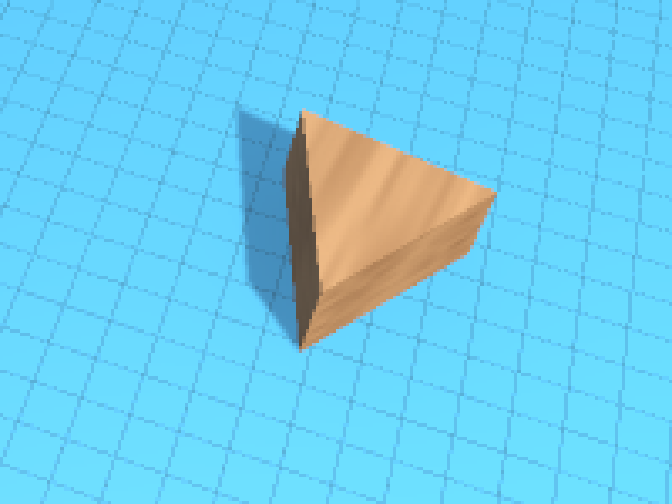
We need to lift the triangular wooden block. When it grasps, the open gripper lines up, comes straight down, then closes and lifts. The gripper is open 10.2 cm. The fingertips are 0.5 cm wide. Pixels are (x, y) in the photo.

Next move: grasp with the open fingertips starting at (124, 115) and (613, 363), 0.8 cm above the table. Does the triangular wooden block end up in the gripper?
Yes
